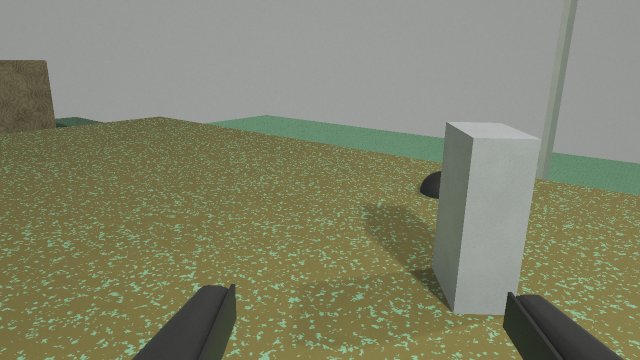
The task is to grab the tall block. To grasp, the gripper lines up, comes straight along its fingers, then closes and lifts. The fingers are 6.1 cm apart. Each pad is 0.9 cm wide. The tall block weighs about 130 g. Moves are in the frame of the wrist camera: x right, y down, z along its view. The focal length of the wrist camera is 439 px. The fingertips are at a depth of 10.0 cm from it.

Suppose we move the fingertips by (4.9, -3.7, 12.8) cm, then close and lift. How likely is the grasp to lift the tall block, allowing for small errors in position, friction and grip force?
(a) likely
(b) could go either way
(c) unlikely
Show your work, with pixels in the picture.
Open fingertips: (376, 161) and (494, 164)
Their height above the table: 7.6 cm
Way in: a finger hits the tall block at (511, 165).
Answer: c

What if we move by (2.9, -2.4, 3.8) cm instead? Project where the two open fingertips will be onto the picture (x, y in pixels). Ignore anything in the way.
(351, 192) and (547, 197)

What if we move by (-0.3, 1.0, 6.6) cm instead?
(261, 280) and (423, 285)

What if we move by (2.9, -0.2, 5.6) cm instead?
(348, 252) and (521, 257)

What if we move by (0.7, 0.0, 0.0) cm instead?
(267, 301) and (536, 309)
